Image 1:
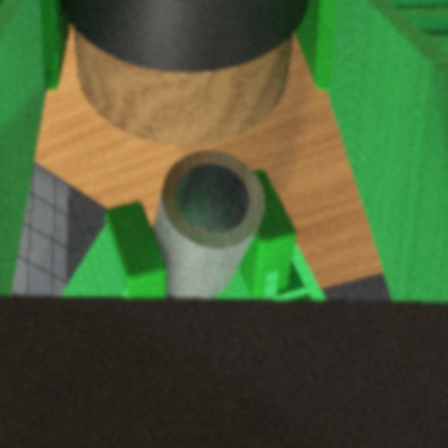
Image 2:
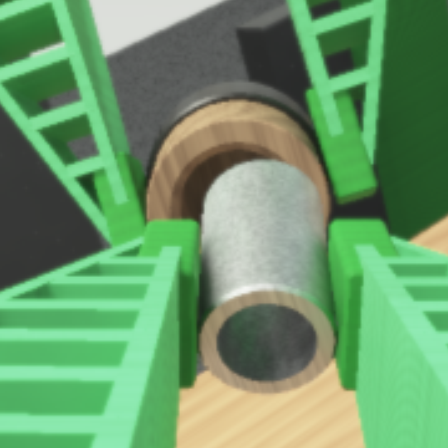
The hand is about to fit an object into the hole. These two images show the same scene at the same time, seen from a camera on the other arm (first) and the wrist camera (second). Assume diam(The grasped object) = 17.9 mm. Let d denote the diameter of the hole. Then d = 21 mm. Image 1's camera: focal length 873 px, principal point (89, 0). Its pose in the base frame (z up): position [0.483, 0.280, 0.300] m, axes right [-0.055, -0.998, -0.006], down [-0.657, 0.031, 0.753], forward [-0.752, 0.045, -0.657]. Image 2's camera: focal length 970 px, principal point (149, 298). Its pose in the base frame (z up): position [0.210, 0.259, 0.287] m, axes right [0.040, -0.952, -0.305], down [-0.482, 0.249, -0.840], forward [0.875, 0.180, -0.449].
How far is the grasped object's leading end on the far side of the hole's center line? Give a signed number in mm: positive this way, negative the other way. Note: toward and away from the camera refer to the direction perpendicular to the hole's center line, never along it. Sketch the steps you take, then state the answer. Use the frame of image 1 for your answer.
Image 1: tip at (212, 197), hole at (181, 65)
Image 2: tip at (262, 212), hole at (237, 208)
Let g be the gap along the axis, d the offset away from image 1's camera, and s the offset to the right in image 1
s ≈ 6.1 mm
In image 1 it looks 22.6 mm out along the axis: 0.7 g - 0.72 d + 0.02 s = 22.6
In image 2 it looks 0.6 mm out along the axis: 0.28 g + 0.9 d - 0.34 s = 0.6
Solving: g = 26.6 mm, d = -5.3 mm
=> -5.3

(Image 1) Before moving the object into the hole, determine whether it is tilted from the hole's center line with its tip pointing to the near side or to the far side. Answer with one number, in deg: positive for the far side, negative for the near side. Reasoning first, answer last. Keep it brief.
Tip at (212, 197)
30 mm back along its center line: (192, 254)
If it were straight, that would be at (206, 289)
The difference has a component of 31.3 px to the far side
At about 4.5 px/mm, that's 31.3 / 4.5 = 7.0 mm
Its tail end leans asin(7.0 / 30) = 13° that way, so its tip points to the near side
=> -13

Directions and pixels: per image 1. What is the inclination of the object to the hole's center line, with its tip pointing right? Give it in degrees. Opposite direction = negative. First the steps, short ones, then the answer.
Tip at (212, 197)
30 mm back along its center line: (192, 254)
If it were straight, that would be at (206, 289)
The difference has a component of 15.8 px left
At about 5.1 px/mm, that's 15.8 / 5.1 = 3.1 mm
Its tail end leans asin(3.1 / 30) = 6° that way, so its tip points right
=> +6

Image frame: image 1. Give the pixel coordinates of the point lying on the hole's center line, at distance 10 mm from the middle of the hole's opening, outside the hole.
(180, 107)

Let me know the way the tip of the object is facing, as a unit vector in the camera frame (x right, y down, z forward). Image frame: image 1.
[0.02, -0.57, -0.82]

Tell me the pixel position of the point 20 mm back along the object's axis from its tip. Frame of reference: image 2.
(264, 289)

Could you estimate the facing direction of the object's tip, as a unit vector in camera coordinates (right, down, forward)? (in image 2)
[0.08, -0.59, 0.80]

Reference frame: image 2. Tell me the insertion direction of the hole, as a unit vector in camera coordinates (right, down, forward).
[0.08, -0.37, 0.93]

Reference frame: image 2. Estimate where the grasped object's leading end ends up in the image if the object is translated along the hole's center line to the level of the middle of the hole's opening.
(258, 169)

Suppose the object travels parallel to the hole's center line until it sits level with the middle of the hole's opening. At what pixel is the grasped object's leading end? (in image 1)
(219, 92)
